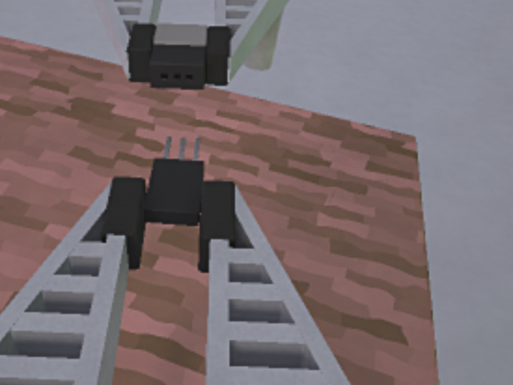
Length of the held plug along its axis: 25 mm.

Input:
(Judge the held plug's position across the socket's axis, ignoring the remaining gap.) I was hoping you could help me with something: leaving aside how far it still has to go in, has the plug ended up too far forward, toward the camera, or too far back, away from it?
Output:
forward
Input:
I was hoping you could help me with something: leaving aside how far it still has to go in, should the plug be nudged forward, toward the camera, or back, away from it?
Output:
back
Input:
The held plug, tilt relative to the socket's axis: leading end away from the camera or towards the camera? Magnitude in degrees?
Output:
towards, 1°
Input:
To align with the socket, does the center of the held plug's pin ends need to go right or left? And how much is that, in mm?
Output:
left, 3 mm
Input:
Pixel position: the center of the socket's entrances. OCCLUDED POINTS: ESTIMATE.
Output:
(177, 77)
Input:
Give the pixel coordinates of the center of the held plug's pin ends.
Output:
(183, 139)
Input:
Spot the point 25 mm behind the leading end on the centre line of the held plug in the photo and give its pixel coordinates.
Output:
(171, 218)
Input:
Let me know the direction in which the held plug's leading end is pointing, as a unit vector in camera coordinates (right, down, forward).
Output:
[0.08, -0.65, 0.75]
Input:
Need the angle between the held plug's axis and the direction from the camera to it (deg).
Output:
42°
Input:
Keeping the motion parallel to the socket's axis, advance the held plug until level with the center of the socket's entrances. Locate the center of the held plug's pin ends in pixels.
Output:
(189, 74)
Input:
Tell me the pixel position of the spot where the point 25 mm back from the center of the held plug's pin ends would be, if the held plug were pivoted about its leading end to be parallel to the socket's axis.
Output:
(176, 217)
